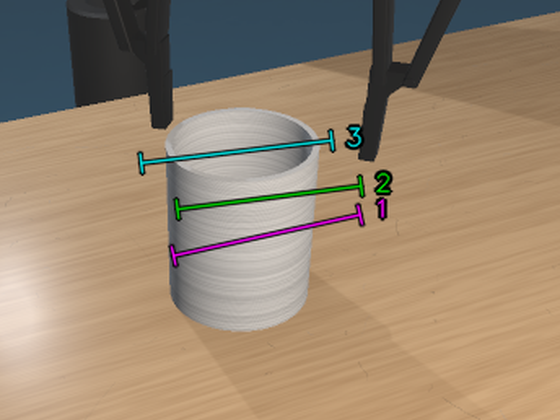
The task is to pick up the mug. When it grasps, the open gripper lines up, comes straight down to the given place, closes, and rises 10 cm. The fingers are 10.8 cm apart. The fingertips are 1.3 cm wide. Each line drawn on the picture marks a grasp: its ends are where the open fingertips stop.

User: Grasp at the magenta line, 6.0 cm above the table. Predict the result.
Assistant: It slips out as the fingers close.
